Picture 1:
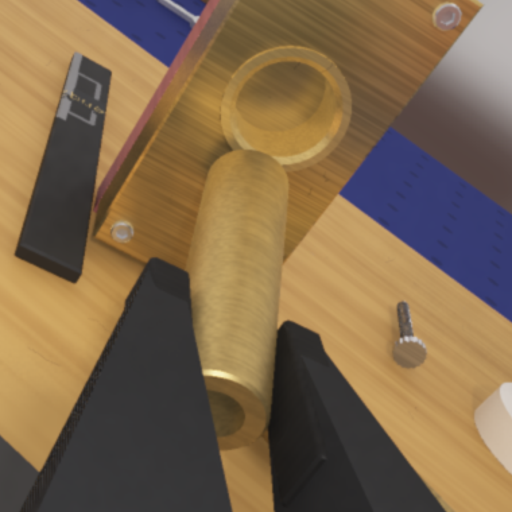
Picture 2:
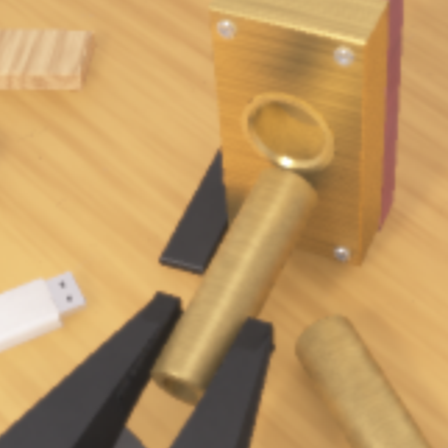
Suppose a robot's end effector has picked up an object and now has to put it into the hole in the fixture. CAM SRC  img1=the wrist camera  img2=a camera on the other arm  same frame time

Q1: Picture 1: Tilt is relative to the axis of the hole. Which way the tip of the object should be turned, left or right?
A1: It should be turned to the left.
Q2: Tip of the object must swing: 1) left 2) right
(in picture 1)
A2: 1
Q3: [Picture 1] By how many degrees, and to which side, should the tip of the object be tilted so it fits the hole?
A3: 9° to the left
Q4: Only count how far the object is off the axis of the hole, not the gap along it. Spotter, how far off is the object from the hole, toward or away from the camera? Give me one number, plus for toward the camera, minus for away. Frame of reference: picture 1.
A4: -13 mm
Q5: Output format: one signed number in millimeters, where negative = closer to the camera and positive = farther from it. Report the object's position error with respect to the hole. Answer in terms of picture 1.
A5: 13
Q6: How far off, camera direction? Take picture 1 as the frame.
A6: 13 mm too far from the camera.
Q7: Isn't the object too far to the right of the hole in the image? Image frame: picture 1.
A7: No
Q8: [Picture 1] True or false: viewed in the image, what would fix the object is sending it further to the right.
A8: True
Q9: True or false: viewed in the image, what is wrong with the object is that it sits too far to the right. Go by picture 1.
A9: False
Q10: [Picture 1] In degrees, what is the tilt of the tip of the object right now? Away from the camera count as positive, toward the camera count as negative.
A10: -4°
